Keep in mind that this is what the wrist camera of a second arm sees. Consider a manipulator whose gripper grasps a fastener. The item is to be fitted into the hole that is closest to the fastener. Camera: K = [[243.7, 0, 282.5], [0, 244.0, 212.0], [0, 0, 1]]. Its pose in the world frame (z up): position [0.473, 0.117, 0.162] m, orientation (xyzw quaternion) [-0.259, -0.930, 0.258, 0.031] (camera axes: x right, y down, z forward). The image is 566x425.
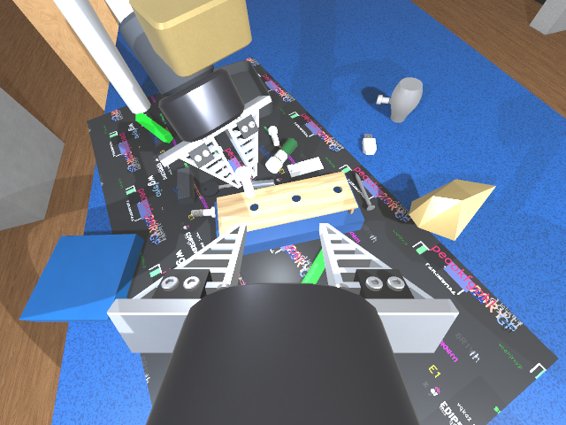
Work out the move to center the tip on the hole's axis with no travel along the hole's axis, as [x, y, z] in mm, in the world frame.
[0.3, -2.3, 0.0]
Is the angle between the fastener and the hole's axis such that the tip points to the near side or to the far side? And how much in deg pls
Near side, 10°
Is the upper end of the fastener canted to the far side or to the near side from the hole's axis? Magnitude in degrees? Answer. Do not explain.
Far side, 10°
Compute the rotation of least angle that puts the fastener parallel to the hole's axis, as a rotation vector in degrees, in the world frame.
[-10, 1, 0]
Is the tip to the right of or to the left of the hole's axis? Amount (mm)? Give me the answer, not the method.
Right, 0.7 mm
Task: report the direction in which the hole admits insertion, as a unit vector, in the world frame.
[0.00, 0.00, -1.00]
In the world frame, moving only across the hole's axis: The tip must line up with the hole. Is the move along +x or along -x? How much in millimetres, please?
+x, 0.3 mm
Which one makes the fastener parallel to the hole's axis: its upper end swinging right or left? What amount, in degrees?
Right, 1°
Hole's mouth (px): (254, 206)
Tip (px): (251, 195)
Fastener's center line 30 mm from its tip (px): (243, 175)
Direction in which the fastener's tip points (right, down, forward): [0.14, 0.63, 0.76]
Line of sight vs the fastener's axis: 46°
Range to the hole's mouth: 29.7 cm
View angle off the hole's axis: 33°
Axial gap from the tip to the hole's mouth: 27.5 mm
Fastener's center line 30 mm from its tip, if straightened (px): (245, 178)
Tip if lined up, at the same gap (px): (249, 194)
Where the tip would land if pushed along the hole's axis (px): (255, 208)
